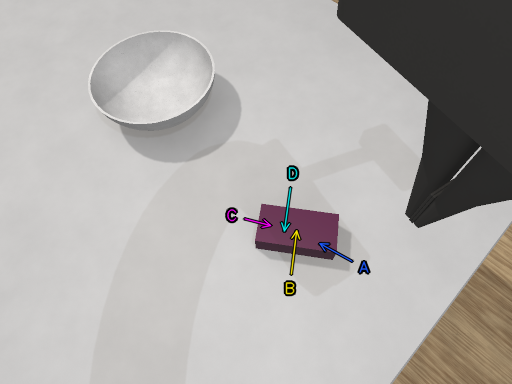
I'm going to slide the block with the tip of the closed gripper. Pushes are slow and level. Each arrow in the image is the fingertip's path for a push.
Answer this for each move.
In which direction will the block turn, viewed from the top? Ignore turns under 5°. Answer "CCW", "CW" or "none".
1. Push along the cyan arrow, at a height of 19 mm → CCW
